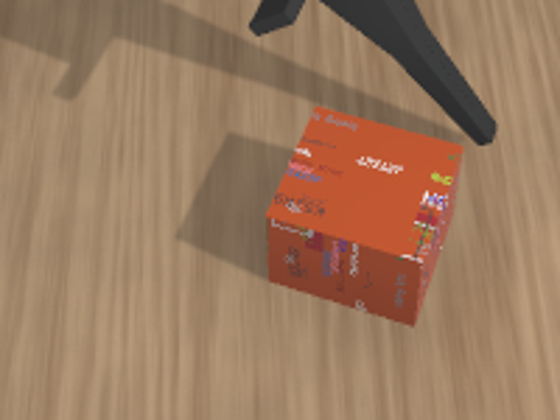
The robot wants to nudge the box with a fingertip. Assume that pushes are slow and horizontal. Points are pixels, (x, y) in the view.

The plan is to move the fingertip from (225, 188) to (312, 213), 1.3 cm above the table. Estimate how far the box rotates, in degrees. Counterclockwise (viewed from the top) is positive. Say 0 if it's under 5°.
0

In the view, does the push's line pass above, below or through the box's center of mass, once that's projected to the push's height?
Through it

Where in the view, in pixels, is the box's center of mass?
(364, 215)

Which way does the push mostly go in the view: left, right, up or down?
right
